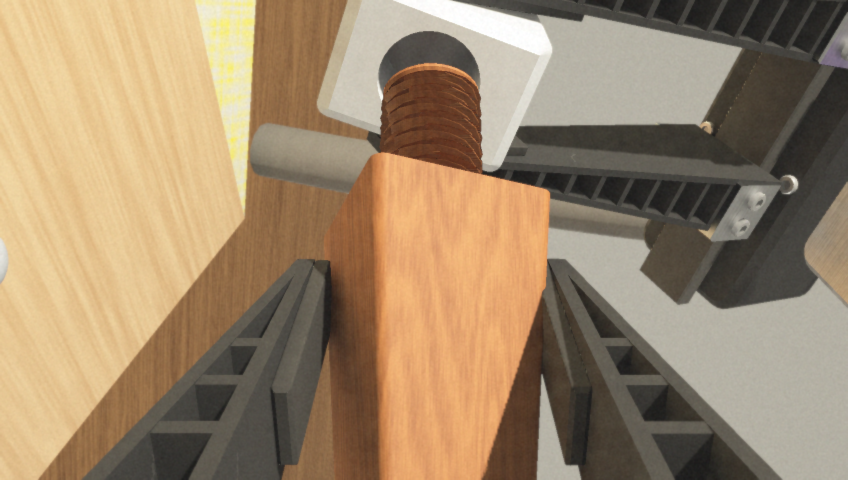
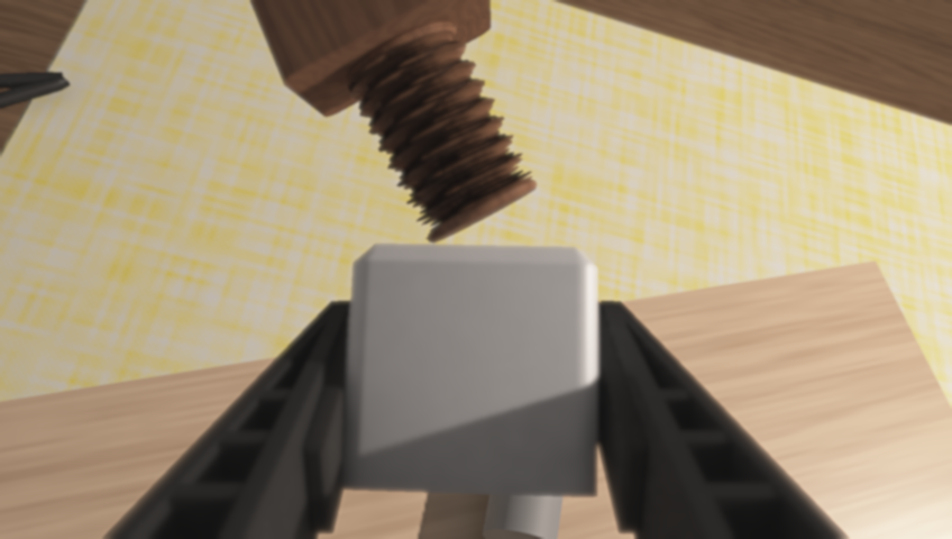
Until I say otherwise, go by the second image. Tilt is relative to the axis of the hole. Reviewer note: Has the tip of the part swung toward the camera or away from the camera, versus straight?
The tip has swung 11° away from the camera.
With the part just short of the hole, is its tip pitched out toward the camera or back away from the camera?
Back away from the camera
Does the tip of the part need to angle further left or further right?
Further left
